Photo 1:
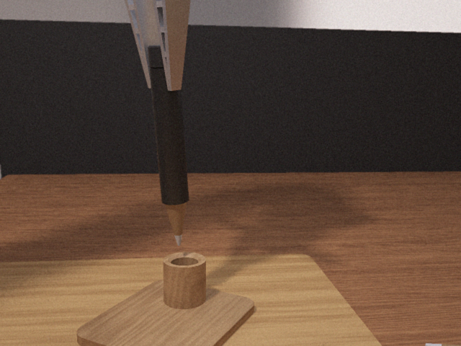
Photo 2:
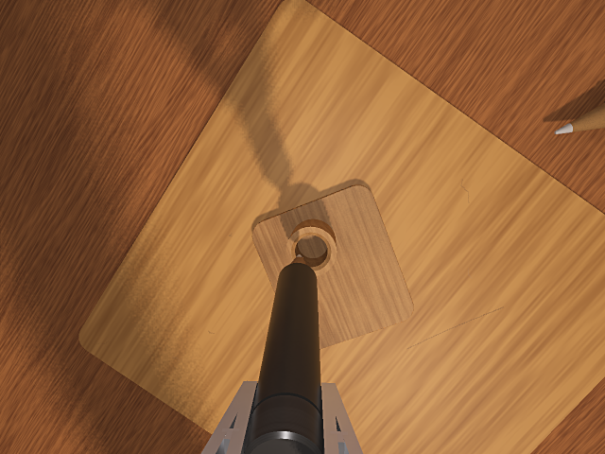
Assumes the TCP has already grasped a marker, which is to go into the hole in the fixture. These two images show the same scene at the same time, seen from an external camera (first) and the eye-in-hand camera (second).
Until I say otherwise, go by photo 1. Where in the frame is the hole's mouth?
(184, 259)
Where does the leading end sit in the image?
(179, 245)
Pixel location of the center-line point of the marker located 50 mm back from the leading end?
(173, 176)
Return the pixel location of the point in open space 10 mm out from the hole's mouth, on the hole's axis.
(184, 245)
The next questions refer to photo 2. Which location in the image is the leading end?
(299, 255)
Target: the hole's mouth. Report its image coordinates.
(311, 252)
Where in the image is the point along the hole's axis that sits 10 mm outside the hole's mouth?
(310, 256)
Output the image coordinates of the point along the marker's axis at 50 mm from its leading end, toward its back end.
(296, 297)
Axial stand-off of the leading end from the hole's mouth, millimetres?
8.7 mm
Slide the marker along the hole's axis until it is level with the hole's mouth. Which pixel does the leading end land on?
(300, 252)
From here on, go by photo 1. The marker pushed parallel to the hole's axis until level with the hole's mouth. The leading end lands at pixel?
(179, 257)
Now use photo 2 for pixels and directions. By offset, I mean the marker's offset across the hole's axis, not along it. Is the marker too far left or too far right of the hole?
left
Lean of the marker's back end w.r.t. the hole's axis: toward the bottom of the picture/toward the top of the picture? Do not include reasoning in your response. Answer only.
down
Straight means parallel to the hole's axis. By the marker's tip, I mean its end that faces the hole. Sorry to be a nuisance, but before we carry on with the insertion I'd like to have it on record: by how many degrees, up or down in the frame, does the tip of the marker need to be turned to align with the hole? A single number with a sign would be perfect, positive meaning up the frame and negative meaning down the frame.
-7°
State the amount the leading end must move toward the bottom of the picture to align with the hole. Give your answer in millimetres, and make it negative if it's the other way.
-0.3
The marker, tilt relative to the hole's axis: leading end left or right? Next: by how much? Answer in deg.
left, 3°
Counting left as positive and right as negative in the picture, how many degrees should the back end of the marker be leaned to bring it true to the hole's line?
3°
